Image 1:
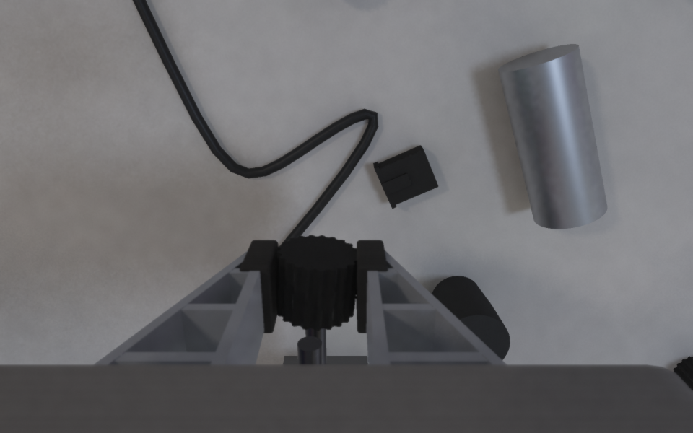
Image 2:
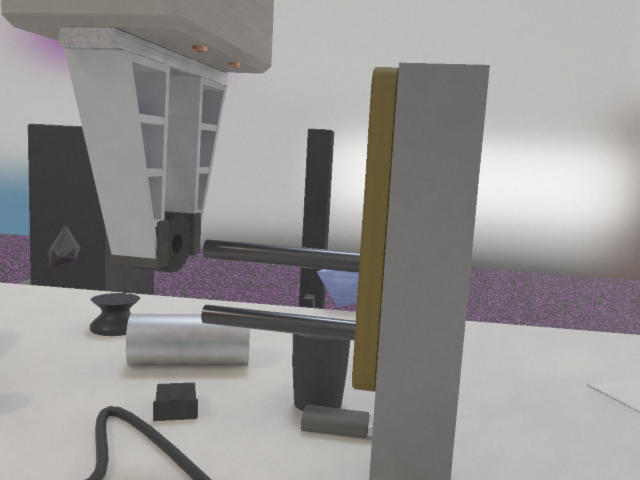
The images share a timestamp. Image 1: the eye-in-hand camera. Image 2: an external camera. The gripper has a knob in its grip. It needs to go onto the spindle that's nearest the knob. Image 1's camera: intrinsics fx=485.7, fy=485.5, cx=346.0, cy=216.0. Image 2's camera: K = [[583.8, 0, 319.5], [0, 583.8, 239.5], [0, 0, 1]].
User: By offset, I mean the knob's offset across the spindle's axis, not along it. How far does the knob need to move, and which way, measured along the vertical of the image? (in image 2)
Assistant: 1.0 mm toward the bottom
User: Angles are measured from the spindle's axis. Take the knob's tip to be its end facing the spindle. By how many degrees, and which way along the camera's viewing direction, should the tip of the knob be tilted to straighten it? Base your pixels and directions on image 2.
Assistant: 5° away from the camera
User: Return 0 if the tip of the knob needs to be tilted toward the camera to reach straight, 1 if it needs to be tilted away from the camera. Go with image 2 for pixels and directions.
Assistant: 1
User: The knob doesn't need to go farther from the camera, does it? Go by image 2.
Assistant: No, it doesn't.
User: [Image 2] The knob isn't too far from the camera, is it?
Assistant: Yes, it is.
